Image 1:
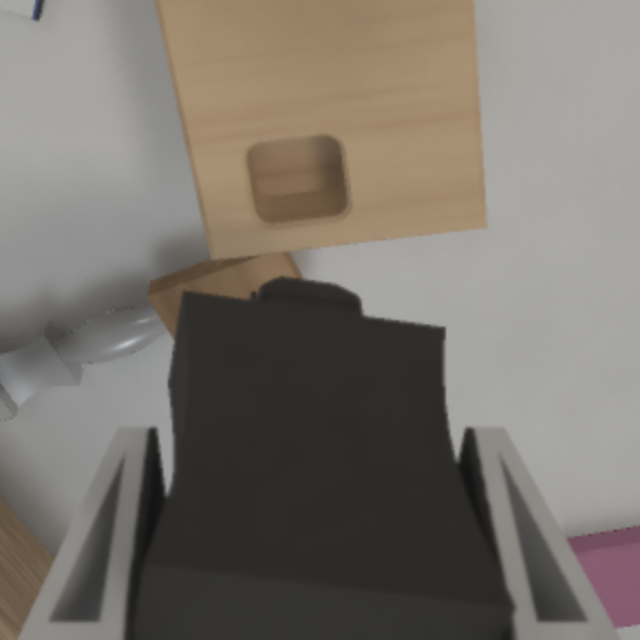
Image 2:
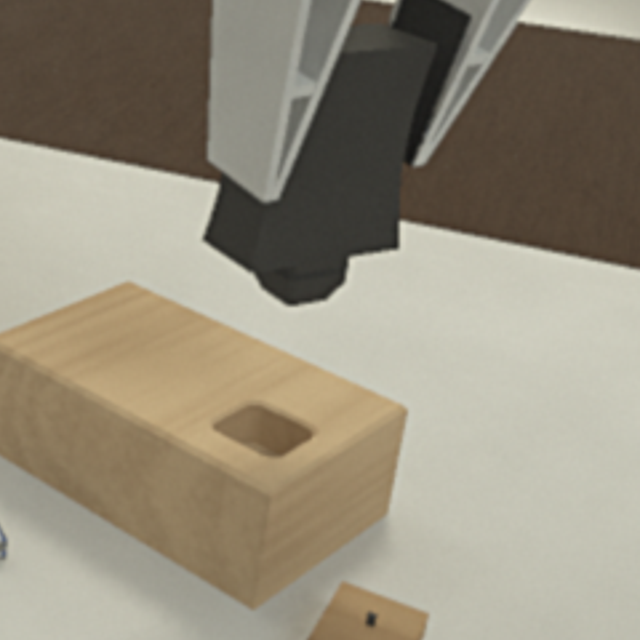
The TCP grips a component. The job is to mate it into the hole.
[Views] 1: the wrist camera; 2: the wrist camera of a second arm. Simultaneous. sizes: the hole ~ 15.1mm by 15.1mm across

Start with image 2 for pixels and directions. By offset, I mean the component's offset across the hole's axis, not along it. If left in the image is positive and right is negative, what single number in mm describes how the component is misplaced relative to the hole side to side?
-2 mm

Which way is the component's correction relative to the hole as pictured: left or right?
Left

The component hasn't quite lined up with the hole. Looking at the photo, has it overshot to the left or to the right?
It has overshot to the right.

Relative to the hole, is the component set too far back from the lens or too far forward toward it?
Too far forward toward the lens, 1 mm.

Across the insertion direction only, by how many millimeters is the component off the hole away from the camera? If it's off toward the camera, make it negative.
-1 mm

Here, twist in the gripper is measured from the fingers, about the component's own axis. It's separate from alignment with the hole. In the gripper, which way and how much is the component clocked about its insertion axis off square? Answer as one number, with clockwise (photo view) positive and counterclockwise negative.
9.9°

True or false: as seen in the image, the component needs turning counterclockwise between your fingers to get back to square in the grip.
True

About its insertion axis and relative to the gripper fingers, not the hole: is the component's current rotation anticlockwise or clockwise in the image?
clockwise

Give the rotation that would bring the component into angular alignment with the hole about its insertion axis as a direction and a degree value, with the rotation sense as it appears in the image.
anticlockwise 18.5 deg
